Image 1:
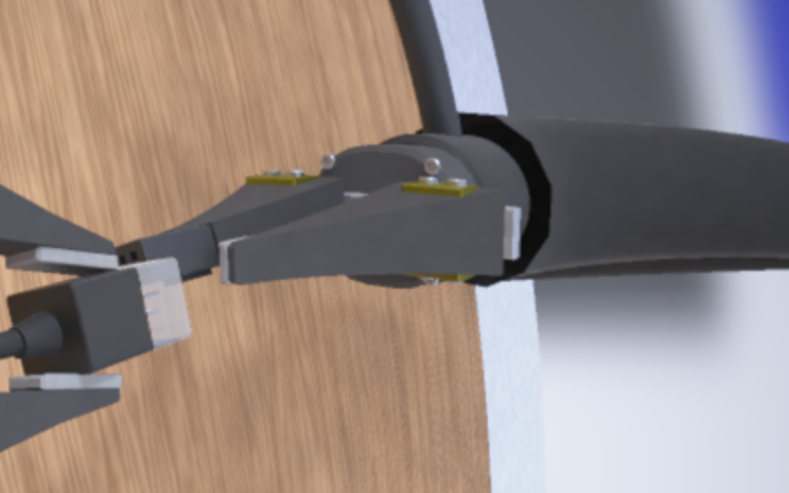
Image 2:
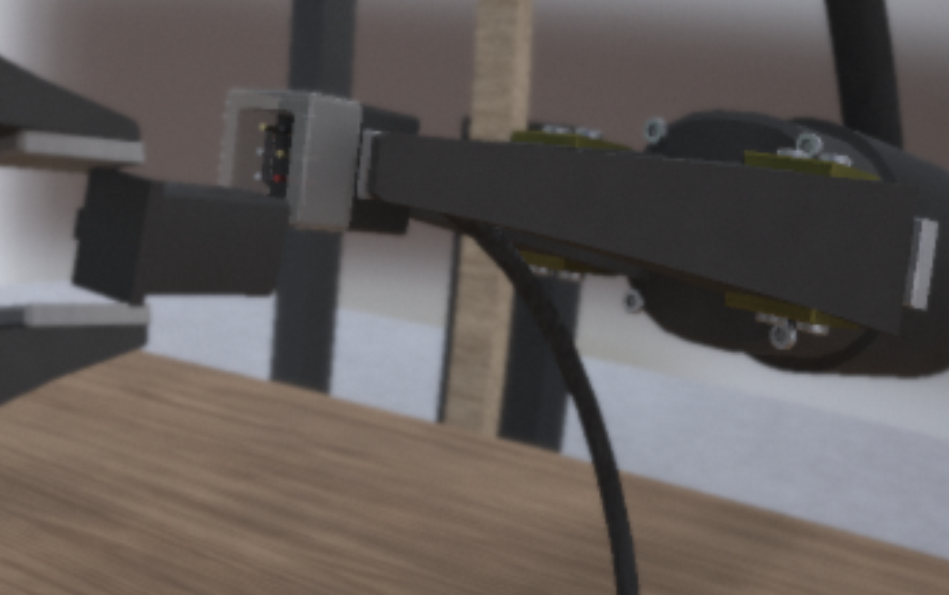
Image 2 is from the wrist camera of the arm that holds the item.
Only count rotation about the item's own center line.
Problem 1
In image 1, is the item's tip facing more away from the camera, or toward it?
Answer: Toward

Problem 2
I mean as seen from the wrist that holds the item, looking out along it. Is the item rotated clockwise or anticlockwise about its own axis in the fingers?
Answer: Clockwise

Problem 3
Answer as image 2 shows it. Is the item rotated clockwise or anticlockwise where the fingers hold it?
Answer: Clockwise

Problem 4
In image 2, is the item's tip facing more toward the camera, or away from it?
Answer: Away
